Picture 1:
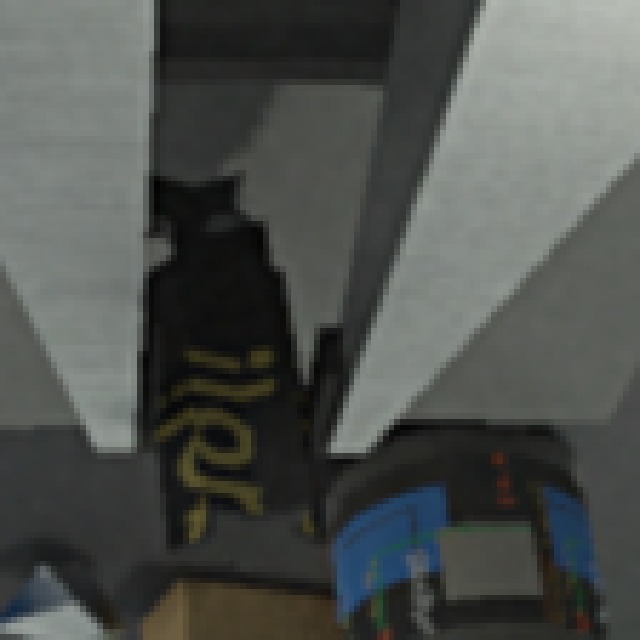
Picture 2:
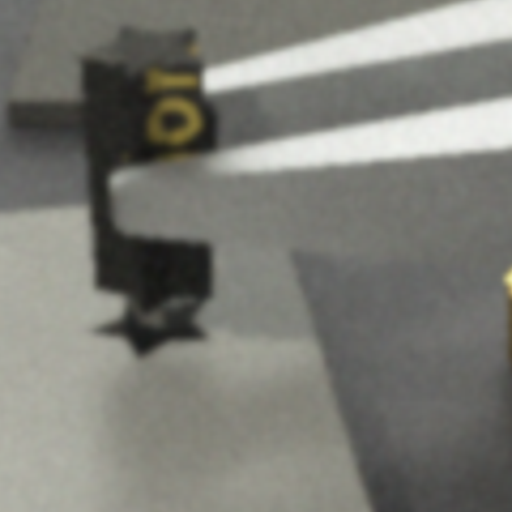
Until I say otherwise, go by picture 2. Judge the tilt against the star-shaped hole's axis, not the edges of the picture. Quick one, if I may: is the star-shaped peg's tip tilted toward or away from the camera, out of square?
Away

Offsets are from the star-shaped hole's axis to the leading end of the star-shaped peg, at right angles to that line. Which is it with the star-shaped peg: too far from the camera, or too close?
Too close to the camera, 1.7 mm.

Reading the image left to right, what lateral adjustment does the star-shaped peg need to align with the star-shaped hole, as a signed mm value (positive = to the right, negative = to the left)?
-0.9 mm

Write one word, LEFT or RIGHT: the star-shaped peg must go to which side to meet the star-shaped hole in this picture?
LEFT
